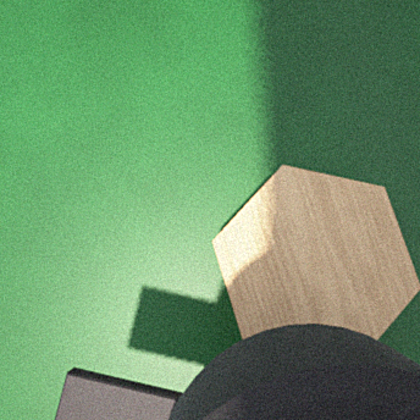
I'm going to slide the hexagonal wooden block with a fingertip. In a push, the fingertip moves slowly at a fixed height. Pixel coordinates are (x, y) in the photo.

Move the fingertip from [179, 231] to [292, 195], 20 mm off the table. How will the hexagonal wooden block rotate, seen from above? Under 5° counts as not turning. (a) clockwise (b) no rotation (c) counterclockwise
a
